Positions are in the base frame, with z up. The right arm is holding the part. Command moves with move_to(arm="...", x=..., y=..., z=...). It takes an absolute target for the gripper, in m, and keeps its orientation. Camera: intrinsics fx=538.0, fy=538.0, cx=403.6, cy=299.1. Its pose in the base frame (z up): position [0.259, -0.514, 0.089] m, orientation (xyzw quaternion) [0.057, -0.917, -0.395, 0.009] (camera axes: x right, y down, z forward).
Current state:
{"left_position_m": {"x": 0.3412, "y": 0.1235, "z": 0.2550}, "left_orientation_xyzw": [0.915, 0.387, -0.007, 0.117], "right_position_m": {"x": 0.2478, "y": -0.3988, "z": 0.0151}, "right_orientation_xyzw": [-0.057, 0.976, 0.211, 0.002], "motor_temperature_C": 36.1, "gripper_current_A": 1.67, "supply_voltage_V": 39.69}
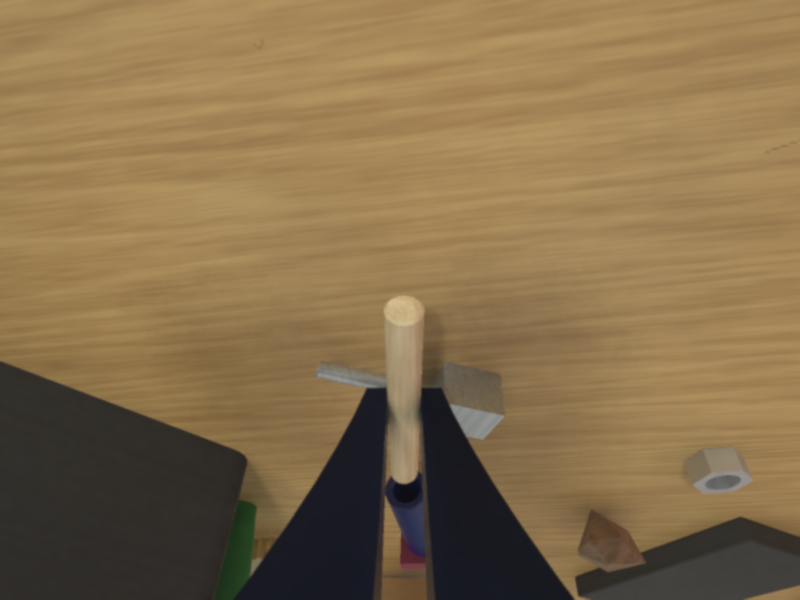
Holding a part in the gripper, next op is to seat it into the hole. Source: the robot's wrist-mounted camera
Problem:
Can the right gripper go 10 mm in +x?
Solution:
move_to(arm="right", x=0.2578, y=-0.3988, z=0.0151)
